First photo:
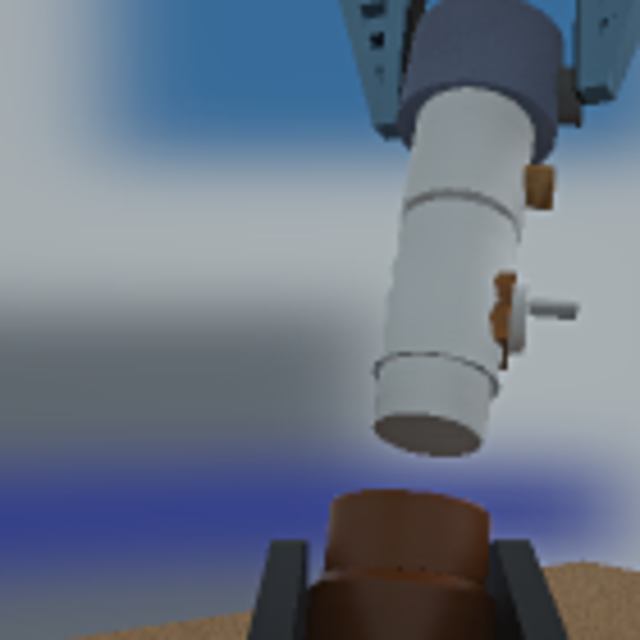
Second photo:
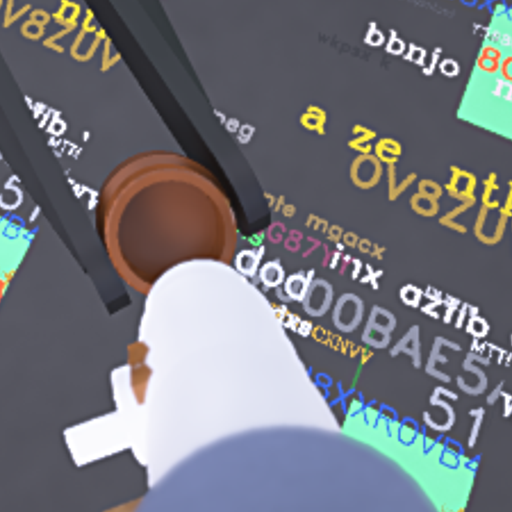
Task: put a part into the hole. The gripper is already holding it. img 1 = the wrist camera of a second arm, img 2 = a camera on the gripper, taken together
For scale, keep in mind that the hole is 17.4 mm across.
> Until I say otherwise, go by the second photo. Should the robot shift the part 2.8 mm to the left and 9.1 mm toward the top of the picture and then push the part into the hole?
Not yet. Swing the part's back end 7° toward the top of the picture, pivoting on its tip. Then make that move, and guide it straight in.
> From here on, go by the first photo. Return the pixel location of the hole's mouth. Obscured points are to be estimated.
(410, 508)
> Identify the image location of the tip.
(427, 435)
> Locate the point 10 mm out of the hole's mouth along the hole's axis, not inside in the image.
(416, 435)
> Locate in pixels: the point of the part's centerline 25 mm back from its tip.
(451, 282)
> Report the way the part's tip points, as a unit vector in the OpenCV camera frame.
[-0.17, 0.88, -0.45]
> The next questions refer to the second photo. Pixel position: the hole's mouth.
(171, 234)
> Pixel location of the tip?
(201, 313)
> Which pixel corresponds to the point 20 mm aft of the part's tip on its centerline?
(221, 380)
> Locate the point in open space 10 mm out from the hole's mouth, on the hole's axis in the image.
(179, 246)
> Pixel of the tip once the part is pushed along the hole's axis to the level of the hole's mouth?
(189, 291)
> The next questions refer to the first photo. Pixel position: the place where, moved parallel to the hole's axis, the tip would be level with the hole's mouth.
(420, 525)
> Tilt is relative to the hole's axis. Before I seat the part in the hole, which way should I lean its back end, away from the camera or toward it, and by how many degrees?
Toward the camera, by 5 degrees.
